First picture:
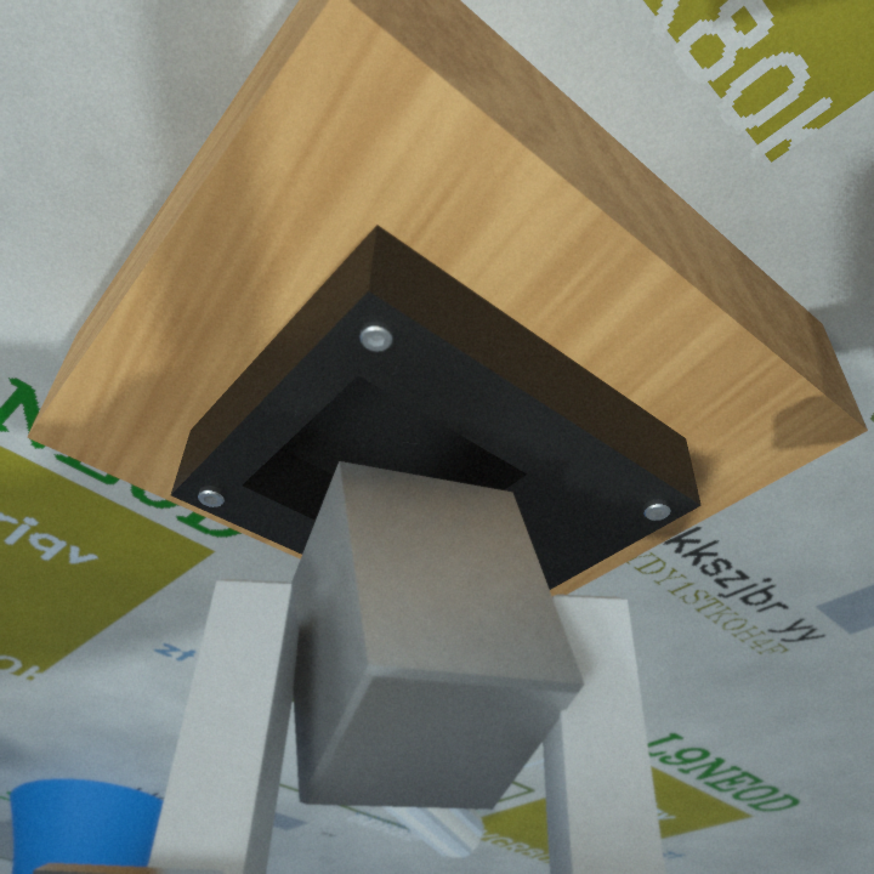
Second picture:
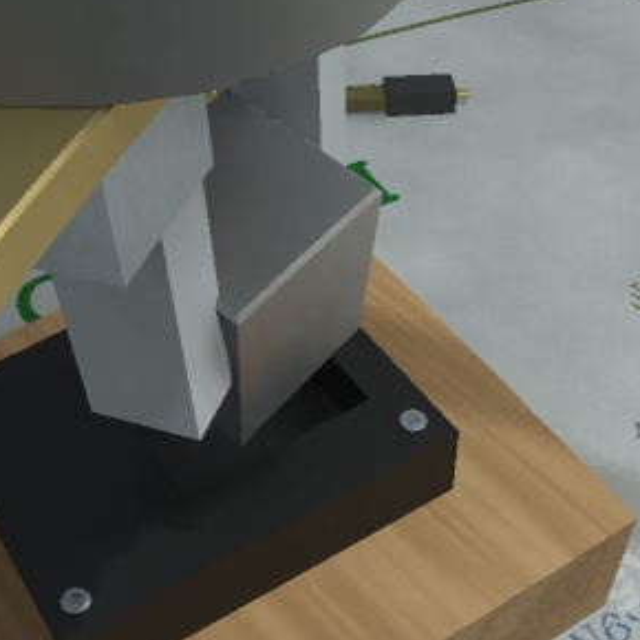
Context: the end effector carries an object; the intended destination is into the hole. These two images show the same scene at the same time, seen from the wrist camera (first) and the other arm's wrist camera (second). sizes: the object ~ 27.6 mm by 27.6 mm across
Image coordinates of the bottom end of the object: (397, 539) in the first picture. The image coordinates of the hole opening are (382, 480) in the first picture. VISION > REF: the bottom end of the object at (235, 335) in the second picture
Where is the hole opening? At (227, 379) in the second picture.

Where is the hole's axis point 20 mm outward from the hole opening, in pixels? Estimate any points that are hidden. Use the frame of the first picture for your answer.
(372, 578)
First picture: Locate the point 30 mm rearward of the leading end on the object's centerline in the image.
(430, 704)
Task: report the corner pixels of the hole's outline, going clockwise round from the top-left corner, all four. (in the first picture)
(241, 485), (358, 375), (527, 474), (400, 561)
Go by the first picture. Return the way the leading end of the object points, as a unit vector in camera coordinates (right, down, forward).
[-0.18, -0.61, 0.77]
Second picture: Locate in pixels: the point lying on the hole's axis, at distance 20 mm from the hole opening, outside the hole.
(214, 294)
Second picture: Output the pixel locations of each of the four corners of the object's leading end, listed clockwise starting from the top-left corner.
(119, 342), (231, 240), (352, 329), (241, 441)
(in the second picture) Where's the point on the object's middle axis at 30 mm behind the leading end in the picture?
(232, 223)
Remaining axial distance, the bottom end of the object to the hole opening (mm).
15.8 mm
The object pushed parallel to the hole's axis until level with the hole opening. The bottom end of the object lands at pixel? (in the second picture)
(244, 400)
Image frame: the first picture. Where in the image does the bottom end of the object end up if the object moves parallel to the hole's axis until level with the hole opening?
(402, 463)
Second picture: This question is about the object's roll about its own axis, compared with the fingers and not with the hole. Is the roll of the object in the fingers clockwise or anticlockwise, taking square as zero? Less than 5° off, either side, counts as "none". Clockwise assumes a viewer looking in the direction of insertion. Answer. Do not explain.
Clockwise
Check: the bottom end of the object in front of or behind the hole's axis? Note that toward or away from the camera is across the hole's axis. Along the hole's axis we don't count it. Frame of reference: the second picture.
In front
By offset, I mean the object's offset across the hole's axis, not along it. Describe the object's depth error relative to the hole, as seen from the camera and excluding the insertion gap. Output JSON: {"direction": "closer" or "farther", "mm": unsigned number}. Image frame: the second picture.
{"direction": "closer", "mm": 5.4}
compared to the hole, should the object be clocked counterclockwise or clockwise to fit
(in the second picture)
clockwise
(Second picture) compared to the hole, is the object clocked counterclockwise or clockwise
counterclockwise
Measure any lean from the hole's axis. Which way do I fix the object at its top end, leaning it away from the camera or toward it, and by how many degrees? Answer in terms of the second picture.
Away from the camera, 15°
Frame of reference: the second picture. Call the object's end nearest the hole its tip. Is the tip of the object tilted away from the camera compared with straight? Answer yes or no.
yes
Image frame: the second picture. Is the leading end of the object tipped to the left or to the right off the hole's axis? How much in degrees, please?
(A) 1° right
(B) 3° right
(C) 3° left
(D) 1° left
C
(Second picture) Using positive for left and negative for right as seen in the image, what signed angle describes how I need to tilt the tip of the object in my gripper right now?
-3°
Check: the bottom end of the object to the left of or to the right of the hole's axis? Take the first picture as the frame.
Right
